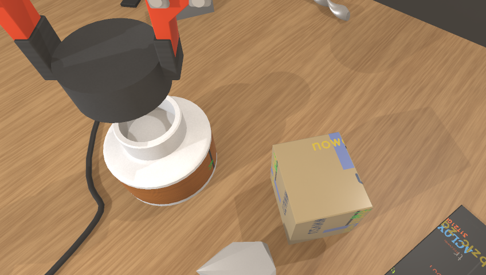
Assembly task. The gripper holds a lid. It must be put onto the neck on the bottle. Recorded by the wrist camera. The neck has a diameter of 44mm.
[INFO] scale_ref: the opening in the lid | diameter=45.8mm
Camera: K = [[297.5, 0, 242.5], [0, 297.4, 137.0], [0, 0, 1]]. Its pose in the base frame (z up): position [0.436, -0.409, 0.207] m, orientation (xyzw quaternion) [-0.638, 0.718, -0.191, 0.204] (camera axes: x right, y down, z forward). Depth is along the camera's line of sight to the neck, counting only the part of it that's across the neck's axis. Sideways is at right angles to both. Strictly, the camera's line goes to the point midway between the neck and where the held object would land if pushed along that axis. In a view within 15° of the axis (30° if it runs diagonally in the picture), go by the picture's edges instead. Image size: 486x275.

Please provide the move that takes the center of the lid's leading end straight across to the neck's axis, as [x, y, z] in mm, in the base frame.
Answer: [5.0, 0.2, 0.0]
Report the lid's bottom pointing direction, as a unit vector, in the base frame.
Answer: [0.00, 0.05, -1.00]
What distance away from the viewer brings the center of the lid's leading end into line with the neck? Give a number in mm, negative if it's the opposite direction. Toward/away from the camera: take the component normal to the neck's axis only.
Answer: 4.6
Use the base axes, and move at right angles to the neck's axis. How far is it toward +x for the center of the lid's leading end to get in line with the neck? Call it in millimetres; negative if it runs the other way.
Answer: 5.0
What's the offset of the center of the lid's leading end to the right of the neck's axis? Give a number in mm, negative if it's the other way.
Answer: -2.0
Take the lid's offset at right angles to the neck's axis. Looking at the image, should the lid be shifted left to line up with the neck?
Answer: No
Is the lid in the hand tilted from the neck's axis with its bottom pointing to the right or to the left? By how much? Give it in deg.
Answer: 2.4° left
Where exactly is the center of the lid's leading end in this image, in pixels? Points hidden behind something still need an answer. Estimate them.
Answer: (124, 84)
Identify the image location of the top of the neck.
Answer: (146, 117)
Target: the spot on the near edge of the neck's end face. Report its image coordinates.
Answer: (160, 141)
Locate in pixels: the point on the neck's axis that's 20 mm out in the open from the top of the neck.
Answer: (135, 97)
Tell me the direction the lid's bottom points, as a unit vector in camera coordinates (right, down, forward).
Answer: [0.00, 0.54, 0.84]
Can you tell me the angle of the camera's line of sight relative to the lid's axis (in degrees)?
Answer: 46.7
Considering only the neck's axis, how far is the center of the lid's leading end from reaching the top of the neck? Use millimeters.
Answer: 36.6 mm
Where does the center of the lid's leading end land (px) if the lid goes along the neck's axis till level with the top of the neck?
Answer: (146, 124)
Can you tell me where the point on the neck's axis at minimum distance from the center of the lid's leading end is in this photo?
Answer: (124, 77)
